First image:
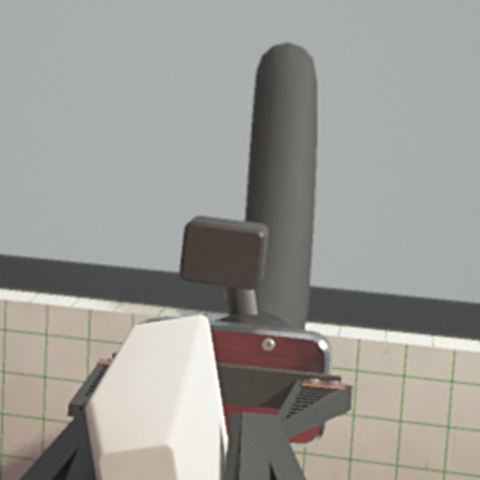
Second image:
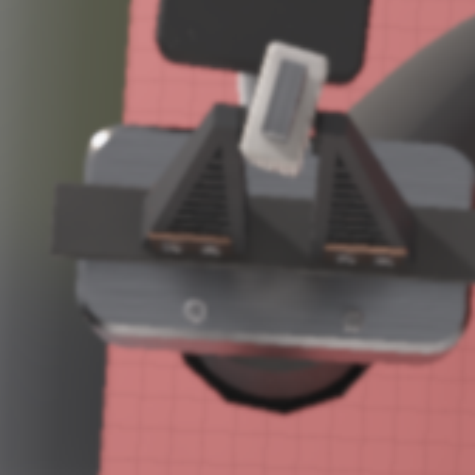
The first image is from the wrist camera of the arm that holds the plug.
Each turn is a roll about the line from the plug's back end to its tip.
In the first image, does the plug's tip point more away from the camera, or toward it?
Away
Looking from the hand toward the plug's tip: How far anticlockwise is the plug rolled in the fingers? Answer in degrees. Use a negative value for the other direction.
+12.4
